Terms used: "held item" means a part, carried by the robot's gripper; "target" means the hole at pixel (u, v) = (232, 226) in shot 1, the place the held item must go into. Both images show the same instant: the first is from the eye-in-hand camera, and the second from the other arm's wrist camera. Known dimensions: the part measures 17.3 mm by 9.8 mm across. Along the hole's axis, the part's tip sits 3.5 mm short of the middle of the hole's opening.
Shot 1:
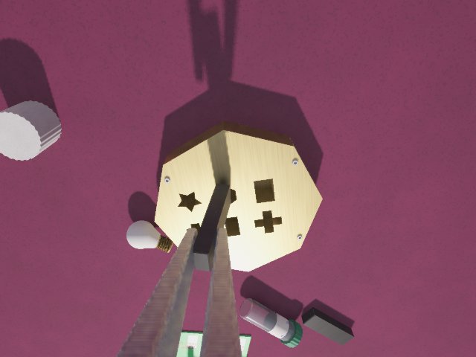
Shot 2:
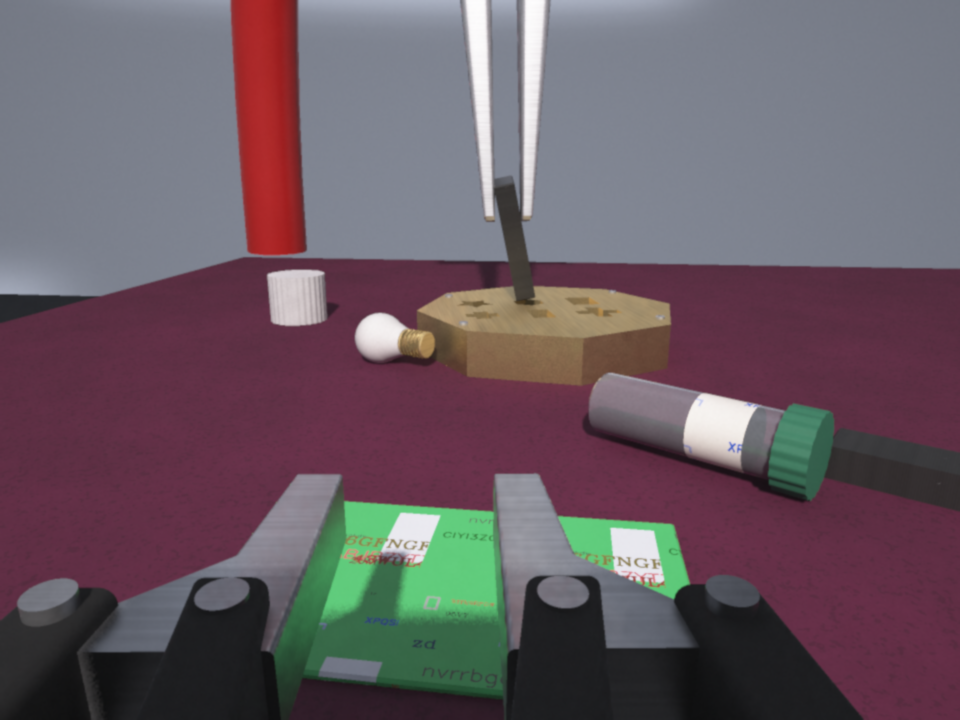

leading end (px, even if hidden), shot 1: (223, 192)
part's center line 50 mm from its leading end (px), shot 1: (205, 249)
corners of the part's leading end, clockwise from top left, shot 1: (217, 183), (229, 184), (230, 201), (218, 200)
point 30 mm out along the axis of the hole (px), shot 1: (232, 253)
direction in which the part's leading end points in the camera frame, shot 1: [0.18, -0.63, 0.75]
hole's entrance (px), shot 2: (541, 313)
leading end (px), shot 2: (524, 293)
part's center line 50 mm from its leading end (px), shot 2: (506, 198)
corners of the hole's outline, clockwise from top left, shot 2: (526, 309), (547, 309), (556, 317), (534, 317)
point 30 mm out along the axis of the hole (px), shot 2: (542, 248)
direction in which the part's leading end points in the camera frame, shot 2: [0.21, 0.87, 0.45]
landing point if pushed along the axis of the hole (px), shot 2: (524, 300)
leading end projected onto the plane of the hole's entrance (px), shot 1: (224, 190)

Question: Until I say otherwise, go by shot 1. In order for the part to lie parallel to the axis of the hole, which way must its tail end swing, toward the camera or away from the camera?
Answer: toward

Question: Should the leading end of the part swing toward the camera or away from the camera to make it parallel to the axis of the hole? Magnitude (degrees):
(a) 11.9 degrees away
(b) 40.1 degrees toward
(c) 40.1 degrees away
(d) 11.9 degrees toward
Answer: a

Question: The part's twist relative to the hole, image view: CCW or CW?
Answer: CW

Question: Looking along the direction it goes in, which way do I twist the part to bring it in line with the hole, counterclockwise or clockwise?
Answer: Twist it 8.3° counterclockwise.

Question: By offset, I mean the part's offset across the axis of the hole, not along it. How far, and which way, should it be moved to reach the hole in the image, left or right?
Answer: 6.4 mm right

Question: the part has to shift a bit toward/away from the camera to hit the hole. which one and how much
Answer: away, 32.5 mm

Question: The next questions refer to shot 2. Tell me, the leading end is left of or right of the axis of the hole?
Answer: left

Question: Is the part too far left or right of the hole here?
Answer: left
